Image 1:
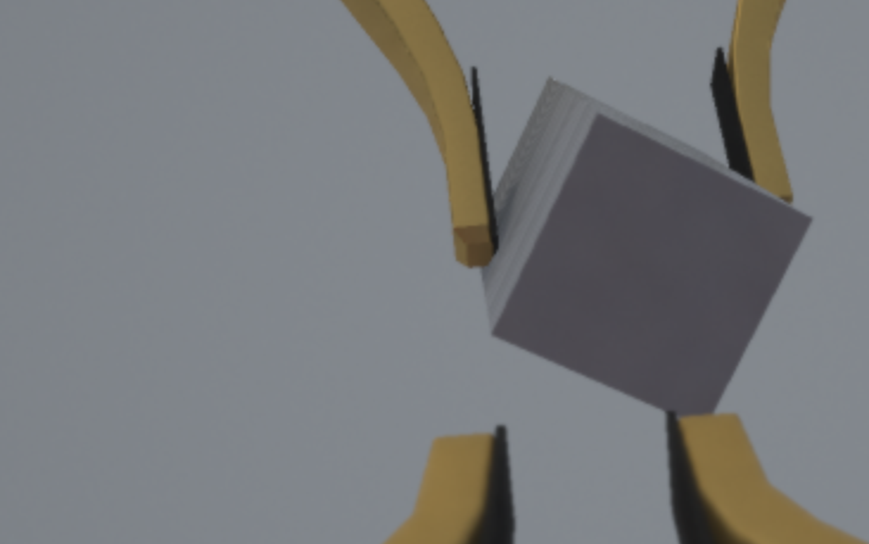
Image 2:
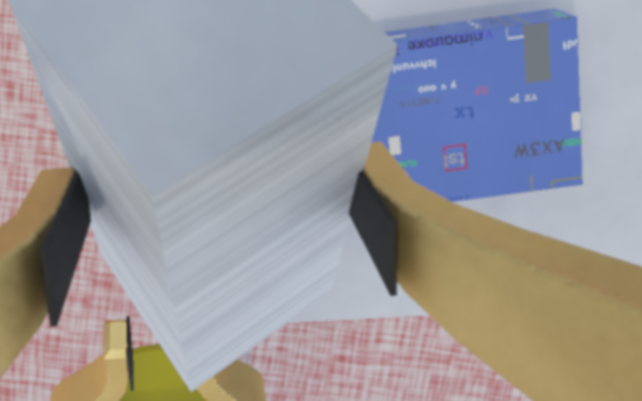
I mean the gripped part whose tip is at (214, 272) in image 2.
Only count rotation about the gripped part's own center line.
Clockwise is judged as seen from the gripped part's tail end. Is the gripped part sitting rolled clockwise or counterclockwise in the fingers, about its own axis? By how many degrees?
30° counterclockwise

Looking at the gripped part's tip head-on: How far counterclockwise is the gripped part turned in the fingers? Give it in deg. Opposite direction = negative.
-30
